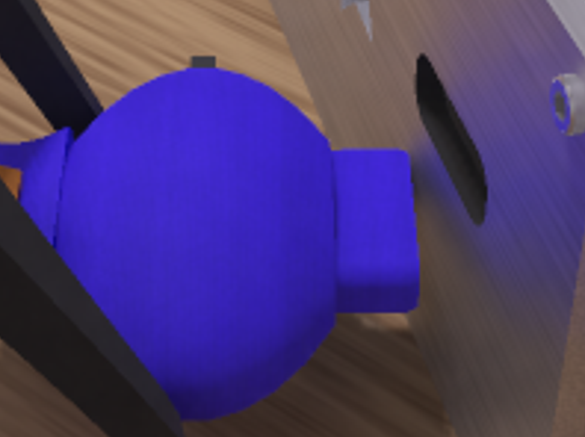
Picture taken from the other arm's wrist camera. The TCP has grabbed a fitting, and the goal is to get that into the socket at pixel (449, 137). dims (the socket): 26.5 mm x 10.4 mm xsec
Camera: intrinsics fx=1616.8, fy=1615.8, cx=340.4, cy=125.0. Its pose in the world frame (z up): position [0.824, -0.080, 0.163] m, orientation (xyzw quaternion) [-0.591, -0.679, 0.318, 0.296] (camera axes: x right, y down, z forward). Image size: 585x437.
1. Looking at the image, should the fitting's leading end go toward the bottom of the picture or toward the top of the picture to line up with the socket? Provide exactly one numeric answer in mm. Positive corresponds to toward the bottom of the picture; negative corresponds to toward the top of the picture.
-10.4

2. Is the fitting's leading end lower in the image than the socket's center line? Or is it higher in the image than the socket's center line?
Lower

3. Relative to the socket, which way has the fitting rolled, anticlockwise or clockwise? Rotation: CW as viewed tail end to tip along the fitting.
Clockwise

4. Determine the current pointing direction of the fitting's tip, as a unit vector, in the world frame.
[-0.16, 0.99, 0.01]

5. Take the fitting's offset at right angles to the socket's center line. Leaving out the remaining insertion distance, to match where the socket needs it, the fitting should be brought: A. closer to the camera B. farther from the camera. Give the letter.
A

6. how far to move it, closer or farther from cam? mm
closer, 13.2 mm

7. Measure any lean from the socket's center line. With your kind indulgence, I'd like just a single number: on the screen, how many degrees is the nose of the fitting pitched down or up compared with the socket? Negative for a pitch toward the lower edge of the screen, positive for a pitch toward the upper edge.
-8°

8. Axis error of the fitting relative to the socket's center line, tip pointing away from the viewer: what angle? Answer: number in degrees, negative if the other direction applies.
-10

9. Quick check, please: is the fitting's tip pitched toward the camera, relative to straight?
Yes

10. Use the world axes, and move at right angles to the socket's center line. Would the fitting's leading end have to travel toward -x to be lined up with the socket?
No

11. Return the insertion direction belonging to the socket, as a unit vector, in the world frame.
[-0.39, 0.92, 0.00]

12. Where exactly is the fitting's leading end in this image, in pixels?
[412, 228]

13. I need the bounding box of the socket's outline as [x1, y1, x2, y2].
[415, 53, 487, 224]

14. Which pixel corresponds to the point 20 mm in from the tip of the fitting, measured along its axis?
[255, 230]

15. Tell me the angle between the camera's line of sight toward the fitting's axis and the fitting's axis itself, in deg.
85

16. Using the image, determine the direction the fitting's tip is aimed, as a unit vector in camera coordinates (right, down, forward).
[1.00, -0.01, 0.04]

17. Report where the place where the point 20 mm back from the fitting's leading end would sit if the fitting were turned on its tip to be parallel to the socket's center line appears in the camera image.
[259, 253]

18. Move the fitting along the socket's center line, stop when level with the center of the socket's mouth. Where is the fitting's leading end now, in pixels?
[433, 224]
